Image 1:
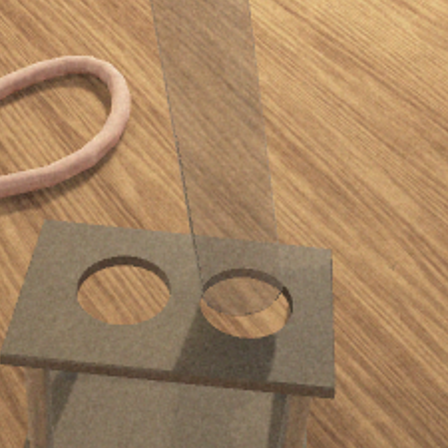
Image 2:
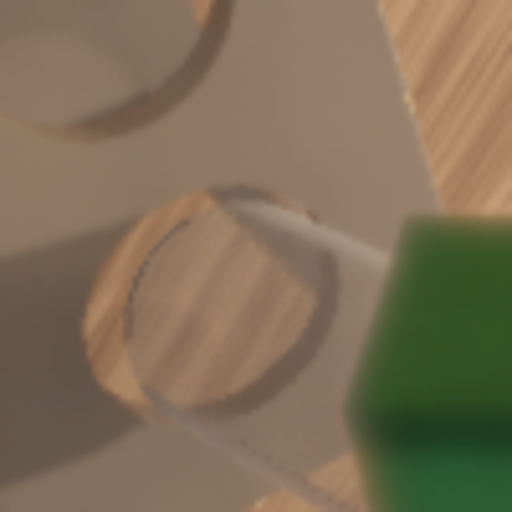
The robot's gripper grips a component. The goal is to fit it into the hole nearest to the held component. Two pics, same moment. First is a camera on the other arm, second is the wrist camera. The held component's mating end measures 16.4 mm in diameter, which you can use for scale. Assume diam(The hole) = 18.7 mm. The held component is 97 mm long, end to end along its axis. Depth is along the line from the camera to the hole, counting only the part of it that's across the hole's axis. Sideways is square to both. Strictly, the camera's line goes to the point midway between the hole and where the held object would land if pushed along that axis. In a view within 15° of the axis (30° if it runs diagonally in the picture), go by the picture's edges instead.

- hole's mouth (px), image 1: (246, 301)
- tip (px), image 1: (242, 290)
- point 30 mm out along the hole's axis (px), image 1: (261, 186)
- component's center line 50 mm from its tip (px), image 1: (209, 64)
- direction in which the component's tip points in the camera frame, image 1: [0.12, 0.87, 0.49]
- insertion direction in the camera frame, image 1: [-0.08, 0.80, 0.59]
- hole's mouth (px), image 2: (216, 309)
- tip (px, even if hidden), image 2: (232, 317)
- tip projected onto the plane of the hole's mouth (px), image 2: (213, 297)
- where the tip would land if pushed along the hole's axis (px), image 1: (241, 300)

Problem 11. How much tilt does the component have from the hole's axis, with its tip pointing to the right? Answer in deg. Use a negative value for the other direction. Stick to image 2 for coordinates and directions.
-10

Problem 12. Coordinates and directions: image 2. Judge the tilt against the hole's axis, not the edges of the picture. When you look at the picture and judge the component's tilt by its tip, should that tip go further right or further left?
The tip should go further right.

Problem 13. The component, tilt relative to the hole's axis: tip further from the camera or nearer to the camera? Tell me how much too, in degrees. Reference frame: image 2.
further, 10 deg

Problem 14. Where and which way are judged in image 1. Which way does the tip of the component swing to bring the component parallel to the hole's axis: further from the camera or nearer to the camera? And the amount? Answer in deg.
further, 6 deg
